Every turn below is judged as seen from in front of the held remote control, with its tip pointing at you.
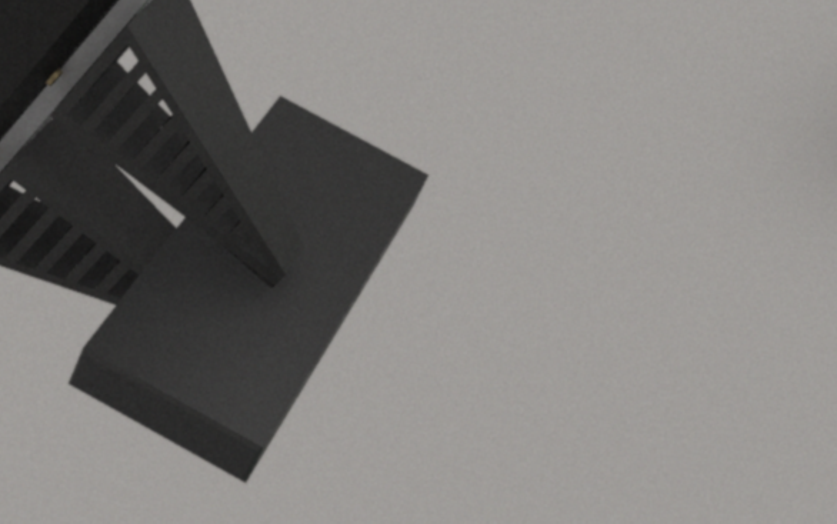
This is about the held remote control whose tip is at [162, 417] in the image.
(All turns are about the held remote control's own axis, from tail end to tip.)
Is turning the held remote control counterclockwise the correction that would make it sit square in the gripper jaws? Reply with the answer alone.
No

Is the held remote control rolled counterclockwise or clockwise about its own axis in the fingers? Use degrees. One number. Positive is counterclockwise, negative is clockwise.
16

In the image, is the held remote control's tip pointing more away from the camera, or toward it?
Toward
